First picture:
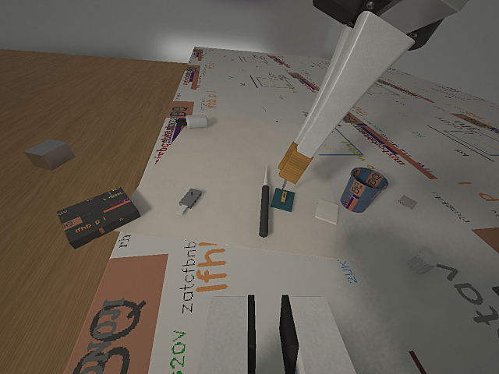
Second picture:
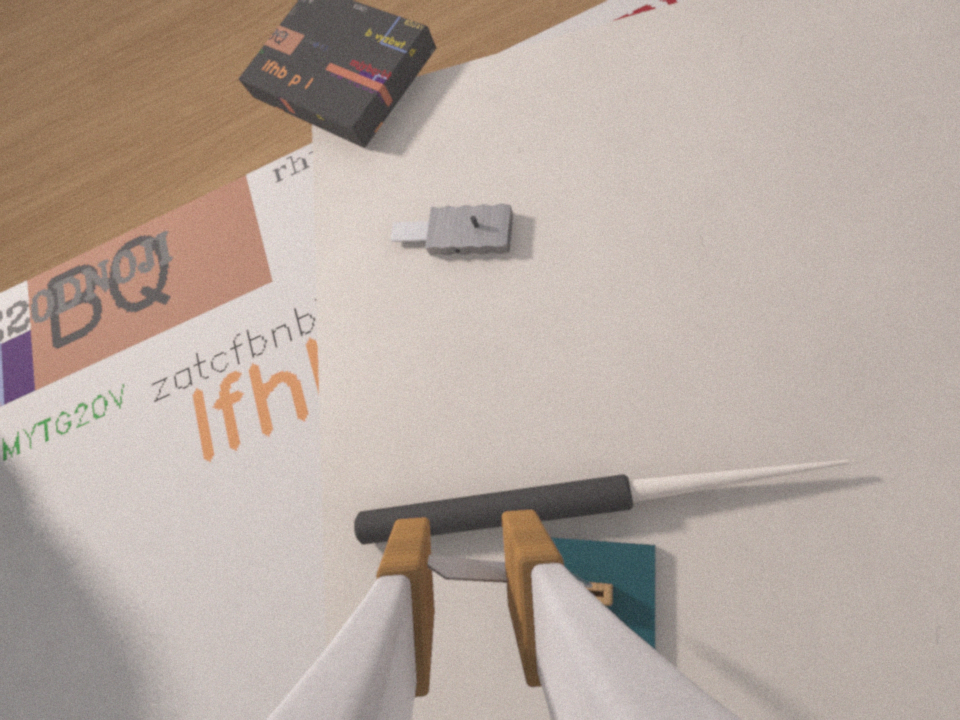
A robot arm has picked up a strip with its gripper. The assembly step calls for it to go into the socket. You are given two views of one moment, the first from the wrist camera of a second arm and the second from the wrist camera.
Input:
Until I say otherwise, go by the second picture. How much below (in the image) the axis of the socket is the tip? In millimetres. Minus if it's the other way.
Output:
-3.5
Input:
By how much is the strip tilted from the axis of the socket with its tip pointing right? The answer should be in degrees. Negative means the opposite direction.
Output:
21
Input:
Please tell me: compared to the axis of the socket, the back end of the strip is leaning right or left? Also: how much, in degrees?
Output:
left, 21°
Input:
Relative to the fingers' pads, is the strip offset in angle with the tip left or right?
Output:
right
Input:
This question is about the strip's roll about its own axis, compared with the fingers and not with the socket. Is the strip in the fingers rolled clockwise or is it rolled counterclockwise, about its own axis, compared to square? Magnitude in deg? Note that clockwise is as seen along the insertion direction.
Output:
clockwise, 33°
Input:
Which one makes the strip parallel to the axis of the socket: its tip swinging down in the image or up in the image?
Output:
up
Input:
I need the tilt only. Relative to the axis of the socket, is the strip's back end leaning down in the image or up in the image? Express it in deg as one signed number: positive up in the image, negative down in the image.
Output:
2
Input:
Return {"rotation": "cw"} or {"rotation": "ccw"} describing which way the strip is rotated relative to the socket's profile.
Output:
{"rotation": "cw"}
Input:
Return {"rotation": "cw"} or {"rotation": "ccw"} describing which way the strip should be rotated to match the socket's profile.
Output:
{"rotation": "ccw"}
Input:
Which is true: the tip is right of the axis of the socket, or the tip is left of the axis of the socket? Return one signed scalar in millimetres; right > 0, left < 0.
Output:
-0.7
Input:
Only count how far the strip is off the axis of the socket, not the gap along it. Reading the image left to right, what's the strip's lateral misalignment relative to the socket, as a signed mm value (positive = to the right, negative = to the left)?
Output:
-0.7 mm
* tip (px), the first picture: [283, 188]
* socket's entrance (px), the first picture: [284, 194]
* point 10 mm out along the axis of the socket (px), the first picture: [286, 188]
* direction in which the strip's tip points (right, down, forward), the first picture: [0.02, 0.47, 0.88]
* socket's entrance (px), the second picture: [584, 592]
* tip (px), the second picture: [576, 577]
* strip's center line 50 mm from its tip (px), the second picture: [437, 566]
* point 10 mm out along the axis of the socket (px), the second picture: [580, 593]
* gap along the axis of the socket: 10.0 mm
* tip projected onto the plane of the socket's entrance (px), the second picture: [580, 577]
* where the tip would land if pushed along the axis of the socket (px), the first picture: [281, 194]
